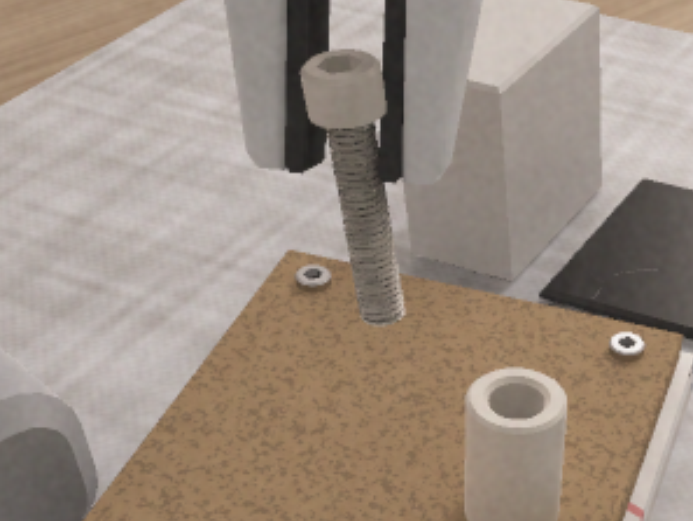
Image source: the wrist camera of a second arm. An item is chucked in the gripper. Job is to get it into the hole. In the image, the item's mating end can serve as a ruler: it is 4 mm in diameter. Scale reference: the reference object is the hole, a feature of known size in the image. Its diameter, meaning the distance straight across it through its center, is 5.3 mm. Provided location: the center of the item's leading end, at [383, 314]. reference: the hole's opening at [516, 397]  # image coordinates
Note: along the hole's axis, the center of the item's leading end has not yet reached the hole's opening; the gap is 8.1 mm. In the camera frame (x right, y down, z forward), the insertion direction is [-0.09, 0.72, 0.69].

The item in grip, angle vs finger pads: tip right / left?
Right
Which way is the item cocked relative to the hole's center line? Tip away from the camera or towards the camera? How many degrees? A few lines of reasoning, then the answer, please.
Tip at [383, 314]
20 mm back along its center line: [346, 101]
If it were straight, that would be at [375, 107]
The difference has a component of 7.2 px away from the camera
At about 6.36 px/mm, that's 7.2 / 6.36 = 1.1 mm
Its rear end leans asin(1.1 / 20) = 3° that way, so its tip points towards the camera
So: 3° towards
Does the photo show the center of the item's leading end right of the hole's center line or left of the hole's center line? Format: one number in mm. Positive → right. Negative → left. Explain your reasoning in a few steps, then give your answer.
Tip at [383, 314], hole at [516, 397]
Gap along the axis ≈ 8.1 mm
Pushed straight in, it lands at [385, 386]
Its miss has a component of 131.2 px left
Scale that way ≈ 10.96 px/mm
Offset = 131.2 / 10.96 = 12.0 mm
So: -12.0
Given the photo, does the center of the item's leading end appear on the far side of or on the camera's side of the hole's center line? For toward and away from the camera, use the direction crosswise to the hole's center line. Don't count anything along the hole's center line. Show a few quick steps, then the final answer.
Tip at [383, 314], hole at [516, 397]
Gap along the axis ≈ 8.1 mm
Pushed straight in, it lands at [385, 386]
Its miss has a component of 9.5 px away from the camera
Scale that way ≈ 6.97 px/mm
Offset = 9.5 / 6.97 = 1.4 mm
So: Far side
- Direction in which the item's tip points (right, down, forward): [0.03, 0.76, 0.66]
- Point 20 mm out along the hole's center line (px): [525, 210]
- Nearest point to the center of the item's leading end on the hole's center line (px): [520, 326]
